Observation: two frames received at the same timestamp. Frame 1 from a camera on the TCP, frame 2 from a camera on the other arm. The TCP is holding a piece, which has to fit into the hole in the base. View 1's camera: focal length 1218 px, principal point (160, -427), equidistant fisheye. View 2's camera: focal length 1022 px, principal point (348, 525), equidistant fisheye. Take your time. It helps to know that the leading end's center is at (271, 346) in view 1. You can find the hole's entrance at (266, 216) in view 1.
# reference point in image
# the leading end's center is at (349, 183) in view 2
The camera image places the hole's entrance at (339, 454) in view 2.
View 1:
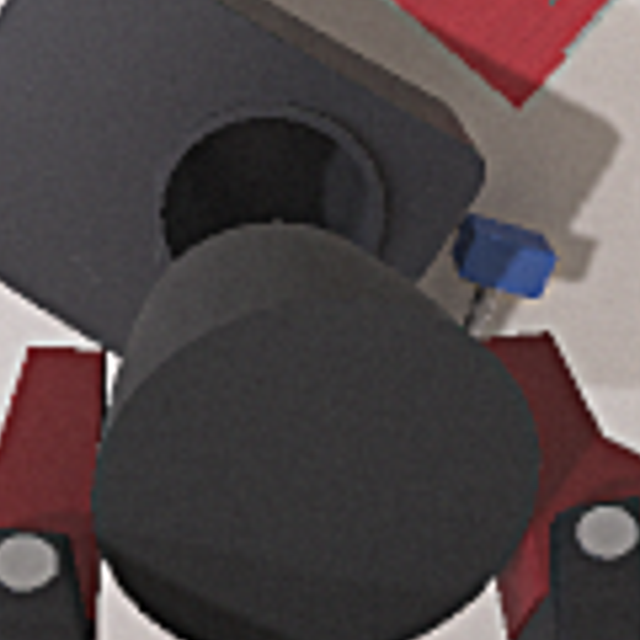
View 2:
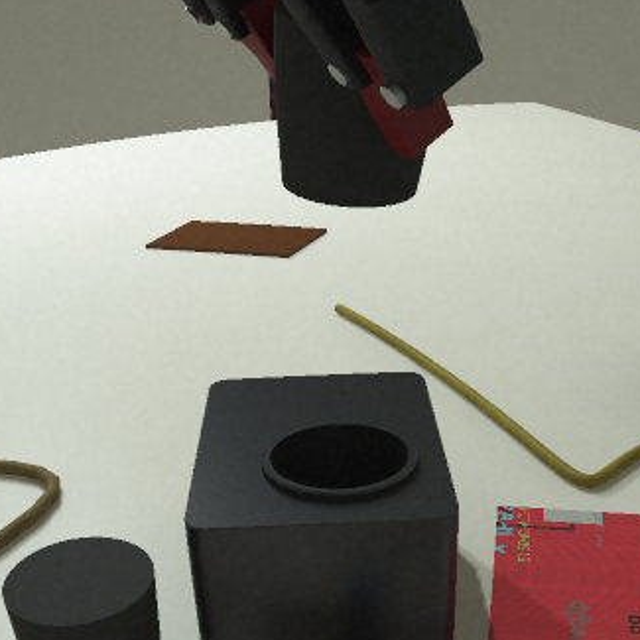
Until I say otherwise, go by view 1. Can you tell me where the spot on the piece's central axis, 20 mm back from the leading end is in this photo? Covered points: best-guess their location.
(295, 421)

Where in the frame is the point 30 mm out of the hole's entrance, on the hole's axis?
(253, 274)

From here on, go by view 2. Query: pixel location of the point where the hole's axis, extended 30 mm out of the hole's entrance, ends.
(335, 329)

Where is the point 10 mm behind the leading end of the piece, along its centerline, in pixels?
(353, 136)

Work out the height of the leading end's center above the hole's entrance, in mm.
61.9

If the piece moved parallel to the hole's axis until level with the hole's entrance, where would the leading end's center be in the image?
(356, 458)

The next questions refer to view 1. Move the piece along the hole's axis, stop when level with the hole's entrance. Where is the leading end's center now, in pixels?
(291, 203)

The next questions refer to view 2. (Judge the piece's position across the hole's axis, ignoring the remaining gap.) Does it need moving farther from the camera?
Yes.

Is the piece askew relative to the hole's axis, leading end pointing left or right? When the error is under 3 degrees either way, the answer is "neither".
Left

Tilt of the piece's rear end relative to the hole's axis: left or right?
Right

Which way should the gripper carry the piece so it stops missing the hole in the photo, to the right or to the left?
It should carry it to the left.

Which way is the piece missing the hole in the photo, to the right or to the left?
It's missing it to the right.

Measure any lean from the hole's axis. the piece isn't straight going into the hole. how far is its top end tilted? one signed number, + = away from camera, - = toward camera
-7°
